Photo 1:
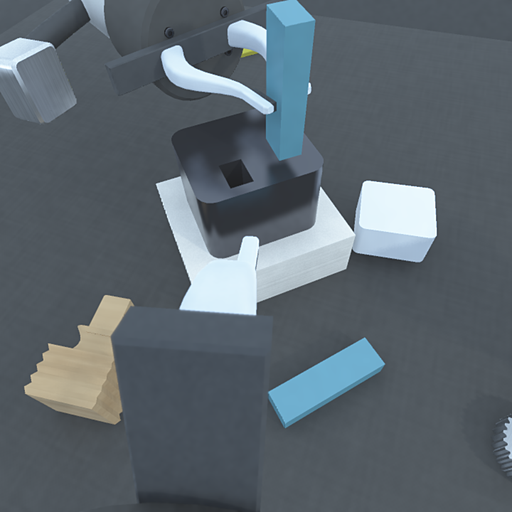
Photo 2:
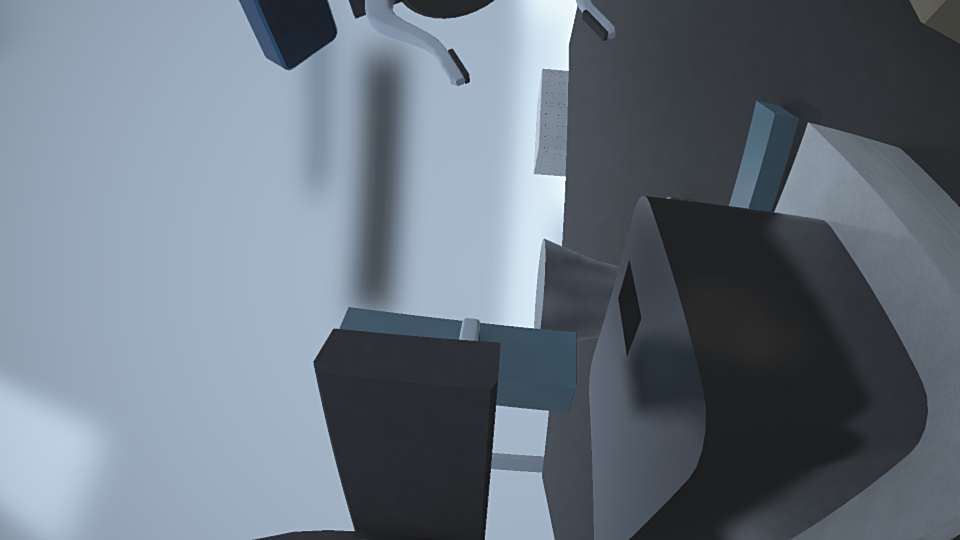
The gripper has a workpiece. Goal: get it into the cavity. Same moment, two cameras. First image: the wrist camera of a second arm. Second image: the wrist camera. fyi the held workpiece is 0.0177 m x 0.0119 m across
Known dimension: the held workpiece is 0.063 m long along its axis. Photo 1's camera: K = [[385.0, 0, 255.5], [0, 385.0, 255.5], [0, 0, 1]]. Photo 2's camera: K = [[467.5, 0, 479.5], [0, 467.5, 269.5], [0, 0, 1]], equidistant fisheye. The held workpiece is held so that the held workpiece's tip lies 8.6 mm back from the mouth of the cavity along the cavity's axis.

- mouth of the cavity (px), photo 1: (235, 173)
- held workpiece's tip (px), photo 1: (283, 146)
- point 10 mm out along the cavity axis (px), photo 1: (234, 158)
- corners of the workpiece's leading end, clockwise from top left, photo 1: (265, 138), (287, 132), (301, 154), (279, 160)
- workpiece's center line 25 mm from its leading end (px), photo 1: (285, 103)
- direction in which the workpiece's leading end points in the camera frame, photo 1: [0.02, 0.55, 0.84]
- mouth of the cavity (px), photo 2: (628, 307)
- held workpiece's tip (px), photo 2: (572, 372)
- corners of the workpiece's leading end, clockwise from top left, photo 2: (576, 332), (576, 388), (568, 412), (569, 358)
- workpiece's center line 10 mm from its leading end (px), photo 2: (535, 368)
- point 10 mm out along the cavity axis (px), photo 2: (585, 304)
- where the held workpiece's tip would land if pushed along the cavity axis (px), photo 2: (604, 374)
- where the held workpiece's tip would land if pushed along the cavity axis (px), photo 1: (283, 159)

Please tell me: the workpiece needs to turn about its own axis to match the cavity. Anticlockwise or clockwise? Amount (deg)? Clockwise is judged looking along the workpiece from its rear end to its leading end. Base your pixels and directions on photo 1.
1.2 deg anticlockwise

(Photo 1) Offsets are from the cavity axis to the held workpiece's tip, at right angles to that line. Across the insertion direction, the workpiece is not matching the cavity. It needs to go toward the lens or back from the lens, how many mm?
Toward the lens, 9 mm.

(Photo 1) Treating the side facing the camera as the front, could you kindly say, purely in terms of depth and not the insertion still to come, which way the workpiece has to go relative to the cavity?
Toward the front

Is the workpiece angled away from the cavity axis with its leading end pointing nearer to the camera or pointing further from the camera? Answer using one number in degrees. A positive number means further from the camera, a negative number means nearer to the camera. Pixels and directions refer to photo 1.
2.1

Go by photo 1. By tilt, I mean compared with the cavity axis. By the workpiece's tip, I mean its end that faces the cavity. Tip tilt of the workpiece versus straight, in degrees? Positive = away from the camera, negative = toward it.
+2.1°

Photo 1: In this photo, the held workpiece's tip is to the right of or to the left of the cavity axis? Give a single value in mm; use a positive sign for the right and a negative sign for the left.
25

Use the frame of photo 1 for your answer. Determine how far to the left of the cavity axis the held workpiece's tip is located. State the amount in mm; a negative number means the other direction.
-25

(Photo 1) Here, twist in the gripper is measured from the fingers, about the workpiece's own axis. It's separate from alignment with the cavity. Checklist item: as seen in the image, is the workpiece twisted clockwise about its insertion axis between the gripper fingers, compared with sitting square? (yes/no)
Yes
